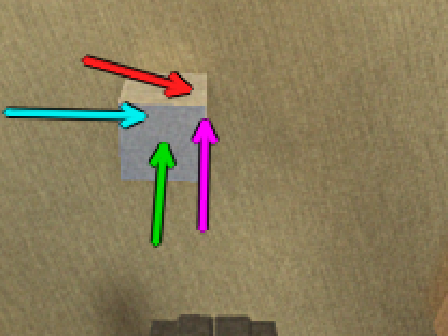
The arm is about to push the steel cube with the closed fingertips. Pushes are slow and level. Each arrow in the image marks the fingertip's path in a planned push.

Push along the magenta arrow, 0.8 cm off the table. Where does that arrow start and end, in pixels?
From [202, 228] to [205, 123]

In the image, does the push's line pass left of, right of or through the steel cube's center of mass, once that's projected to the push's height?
Right of it

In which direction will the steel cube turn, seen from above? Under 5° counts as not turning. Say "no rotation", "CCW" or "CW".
CCW
